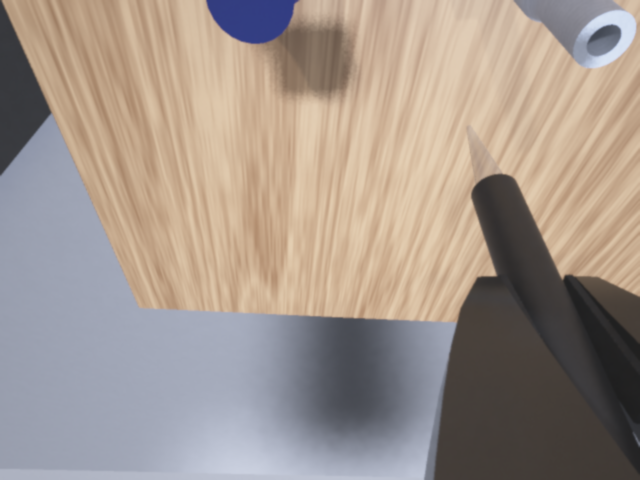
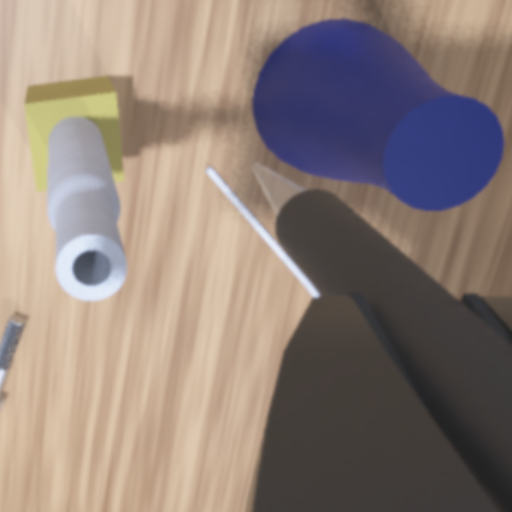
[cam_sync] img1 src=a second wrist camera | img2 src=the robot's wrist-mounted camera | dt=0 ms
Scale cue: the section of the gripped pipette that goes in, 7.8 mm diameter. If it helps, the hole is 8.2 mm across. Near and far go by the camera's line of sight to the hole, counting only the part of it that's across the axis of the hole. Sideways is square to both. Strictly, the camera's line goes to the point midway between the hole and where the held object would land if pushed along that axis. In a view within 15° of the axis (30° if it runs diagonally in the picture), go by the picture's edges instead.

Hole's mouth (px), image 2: (91, 268)
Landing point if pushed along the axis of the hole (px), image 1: (465, 118)
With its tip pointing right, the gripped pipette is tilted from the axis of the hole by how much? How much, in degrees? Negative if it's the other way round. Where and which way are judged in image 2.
0
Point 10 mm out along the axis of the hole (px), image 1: (622, 58)
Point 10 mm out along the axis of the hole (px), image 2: (94, 289)
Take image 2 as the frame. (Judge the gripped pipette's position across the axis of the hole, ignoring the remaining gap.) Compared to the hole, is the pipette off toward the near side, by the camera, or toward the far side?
Toward the near side, 7 mm.
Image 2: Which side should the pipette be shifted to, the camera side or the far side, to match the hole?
The far side, 7 mm.
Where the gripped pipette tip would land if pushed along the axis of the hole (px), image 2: (249, 160)
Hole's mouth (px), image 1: (603, 40)
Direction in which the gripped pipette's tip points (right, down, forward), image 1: [0.02, -0.72, 0.69]
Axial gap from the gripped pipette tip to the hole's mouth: 5 mm
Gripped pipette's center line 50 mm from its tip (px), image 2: (370, 285)
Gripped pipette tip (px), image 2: (256, 166)
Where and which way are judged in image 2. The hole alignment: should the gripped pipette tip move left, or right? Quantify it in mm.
Left, 37 mm
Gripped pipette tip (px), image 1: (468, 127)
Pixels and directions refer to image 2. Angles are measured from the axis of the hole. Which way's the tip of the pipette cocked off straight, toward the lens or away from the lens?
Toward
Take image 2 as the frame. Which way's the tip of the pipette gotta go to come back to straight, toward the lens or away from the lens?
Away
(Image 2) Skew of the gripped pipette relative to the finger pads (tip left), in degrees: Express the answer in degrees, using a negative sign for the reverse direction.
+1
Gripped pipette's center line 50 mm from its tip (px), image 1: (519, 256)
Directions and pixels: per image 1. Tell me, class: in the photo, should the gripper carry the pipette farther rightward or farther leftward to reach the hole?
It should carry it farther rightward.
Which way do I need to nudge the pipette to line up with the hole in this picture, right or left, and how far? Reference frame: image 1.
Right, 38 mm
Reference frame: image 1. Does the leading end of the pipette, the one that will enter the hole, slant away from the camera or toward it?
away
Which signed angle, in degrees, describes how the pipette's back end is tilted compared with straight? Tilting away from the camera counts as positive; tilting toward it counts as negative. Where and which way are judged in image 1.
-2°
